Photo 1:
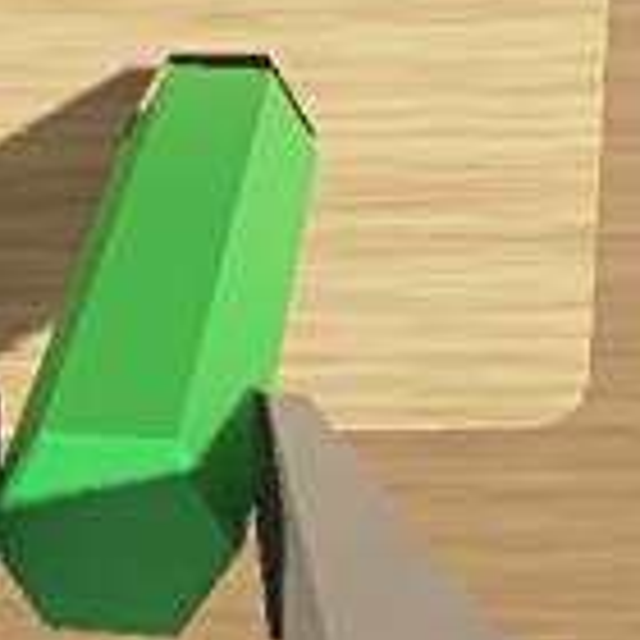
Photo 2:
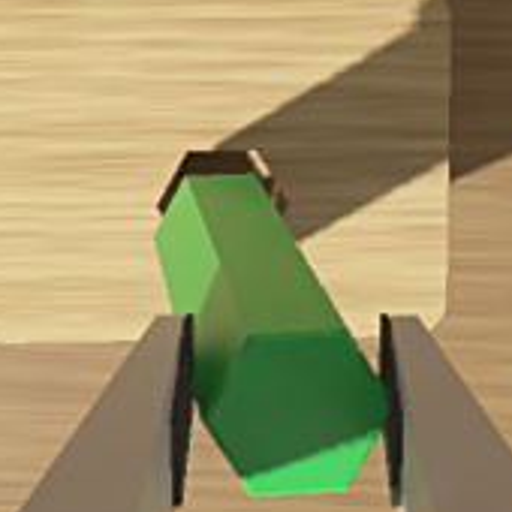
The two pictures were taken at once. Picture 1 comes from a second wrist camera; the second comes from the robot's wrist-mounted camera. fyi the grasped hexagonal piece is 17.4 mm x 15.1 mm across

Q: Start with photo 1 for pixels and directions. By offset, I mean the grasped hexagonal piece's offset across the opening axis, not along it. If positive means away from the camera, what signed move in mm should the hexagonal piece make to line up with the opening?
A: +0.9 mm
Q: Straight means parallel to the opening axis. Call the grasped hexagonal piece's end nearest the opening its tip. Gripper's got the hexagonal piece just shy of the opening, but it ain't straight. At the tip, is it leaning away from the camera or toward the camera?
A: Toward
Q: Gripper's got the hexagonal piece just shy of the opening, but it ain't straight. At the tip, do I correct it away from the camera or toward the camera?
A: Away
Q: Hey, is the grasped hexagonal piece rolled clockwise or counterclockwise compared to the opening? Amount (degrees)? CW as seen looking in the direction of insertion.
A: Clockwise, 1.1°
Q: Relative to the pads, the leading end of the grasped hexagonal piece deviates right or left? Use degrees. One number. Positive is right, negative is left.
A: +8.5
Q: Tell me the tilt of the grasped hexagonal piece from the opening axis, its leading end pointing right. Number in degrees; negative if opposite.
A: +9.5
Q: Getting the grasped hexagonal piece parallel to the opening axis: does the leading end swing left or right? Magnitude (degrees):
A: Left, 9.5°
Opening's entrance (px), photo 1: [218, 134]
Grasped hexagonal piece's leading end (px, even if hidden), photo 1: [221, 146]
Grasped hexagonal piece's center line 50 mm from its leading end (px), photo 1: [141, 425]
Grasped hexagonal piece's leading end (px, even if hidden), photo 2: [220, 232]
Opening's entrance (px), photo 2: [222, 205]
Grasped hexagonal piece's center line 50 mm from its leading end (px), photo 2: [275, 359]
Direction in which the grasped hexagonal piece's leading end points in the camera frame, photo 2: [-0.14, -0.22, 0.96]
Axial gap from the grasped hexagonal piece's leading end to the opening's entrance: 7.1 mm
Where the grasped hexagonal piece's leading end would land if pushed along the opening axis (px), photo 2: [223, 212]
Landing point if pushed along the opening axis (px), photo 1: [218, 125]
